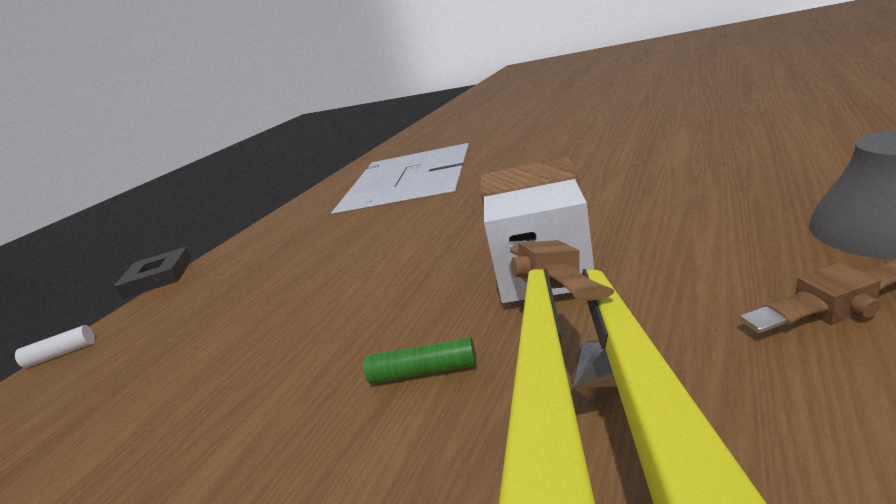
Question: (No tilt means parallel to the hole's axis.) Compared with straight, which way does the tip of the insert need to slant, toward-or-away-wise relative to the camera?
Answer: Toward the camera
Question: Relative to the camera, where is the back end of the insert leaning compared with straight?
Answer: Toward the camera
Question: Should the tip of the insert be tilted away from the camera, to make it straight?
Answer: No
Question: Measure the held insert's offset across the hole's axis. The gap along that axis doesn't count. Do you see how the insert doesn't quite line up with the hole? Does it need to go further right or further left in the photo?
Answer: It needs to go further right.
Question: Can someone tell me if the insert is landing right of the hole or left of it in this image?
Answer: It's landing left of it.
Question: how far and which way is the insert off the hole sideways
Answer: 2.9 mm left
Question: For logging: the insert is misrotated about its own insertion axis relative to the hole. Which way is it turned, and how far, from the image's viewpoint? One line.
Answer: clockwise 12 degrees
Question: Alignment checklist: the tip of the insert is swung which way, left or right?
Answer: left
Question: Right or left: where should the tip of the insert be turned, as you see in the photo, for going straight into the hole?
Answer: right
